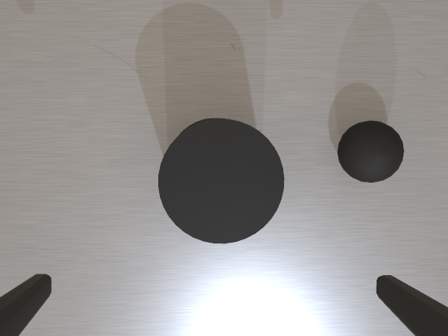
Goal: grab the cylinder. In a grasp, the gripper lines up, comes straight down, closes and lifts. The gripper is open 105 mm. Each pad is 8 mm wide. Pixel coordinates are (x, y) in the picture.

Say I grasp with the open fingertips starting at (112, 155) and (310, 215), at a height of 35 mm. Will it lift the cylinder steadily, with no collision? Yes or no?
Yes
